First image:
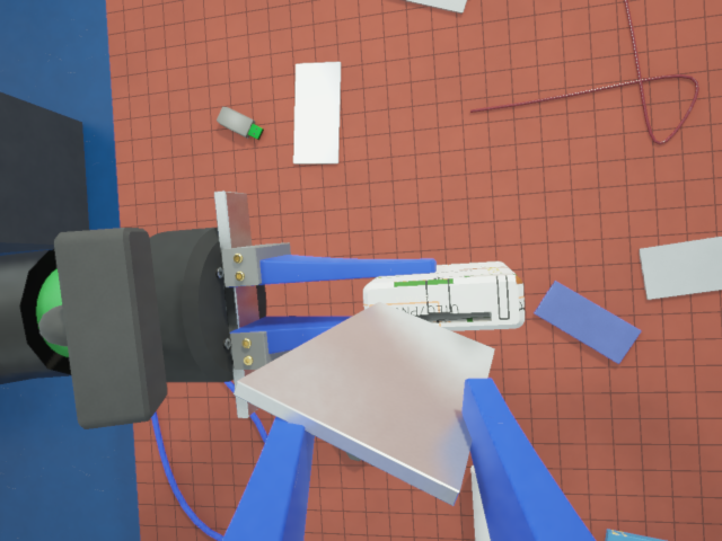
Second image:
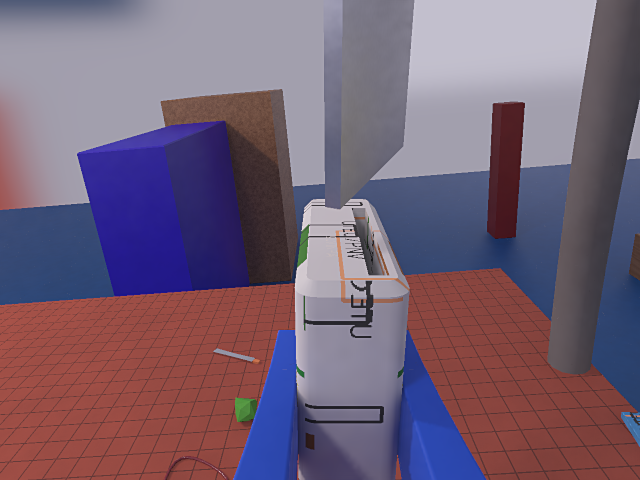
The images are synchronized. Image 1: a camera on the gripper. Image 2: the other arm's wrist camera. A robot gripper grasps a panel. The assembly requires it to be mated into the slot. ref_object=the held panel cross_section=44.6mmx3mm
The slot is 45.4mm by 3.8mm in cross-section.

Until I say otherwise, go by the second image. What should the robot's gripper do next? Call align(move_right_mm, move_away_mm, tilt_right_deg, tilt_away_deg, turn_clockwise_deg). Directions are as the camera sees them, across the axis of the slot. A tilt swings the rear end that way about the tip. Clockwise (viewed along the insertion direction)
align(-0.5, -1.3, 0, 8, -24)
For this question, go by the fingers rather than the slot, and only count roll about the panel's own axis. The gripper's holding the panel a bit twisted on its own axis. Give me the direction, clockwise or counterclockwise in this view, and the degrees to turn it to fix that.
Counterclockwise, 19°
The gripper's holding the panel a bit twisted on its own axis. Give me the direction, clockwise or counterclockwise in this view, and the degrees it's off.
Clockwise, 19°
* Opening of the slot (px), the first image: (432, 319)
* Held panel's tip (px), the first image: (433, 328)
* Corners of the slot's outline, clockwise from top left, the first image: (374, 316), (491, 311), (492, 321), (375, 326)
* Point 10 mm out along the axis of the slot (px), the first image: (430, 324)
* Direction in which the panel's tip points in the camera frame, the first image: [0.31, -0.10, 0.95]
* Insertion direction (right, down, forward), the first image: [0.18, -0.10, 0.98]
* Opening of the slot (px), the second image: (366, 234)
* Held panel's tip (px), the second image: (371, 171)
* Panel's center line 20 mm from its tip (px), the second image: (375, 75)
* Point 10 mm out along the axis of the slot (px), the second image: (368, 191)
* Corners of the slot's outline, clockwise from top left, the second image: (351, 208), (365, 208), (389, 275), (368, 275)
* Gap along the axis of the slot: 0.0142 m
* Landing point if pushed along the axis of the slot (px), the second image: (368, 233)
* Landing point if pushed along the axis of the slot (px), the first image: (435, 320)
